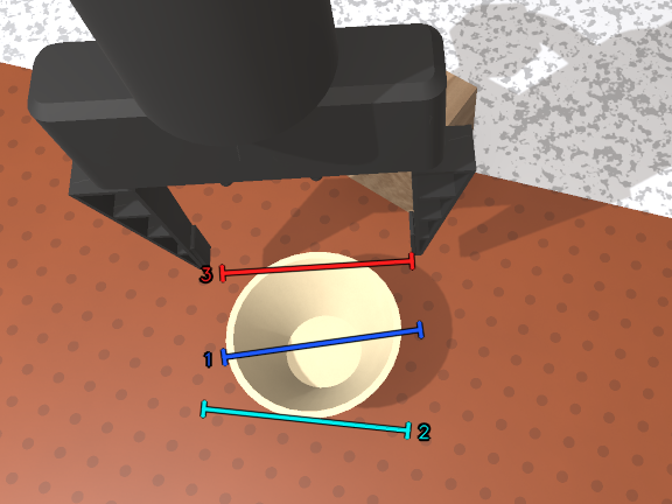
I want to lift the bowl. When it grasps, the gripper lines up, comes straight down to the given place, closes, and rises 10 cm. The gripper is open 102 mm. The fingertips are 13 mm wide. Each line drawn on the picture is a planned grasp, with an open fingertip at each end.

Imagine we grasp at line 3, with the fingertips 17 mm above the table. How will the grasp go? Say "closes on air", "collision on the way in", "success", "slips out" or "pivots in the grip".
slips out
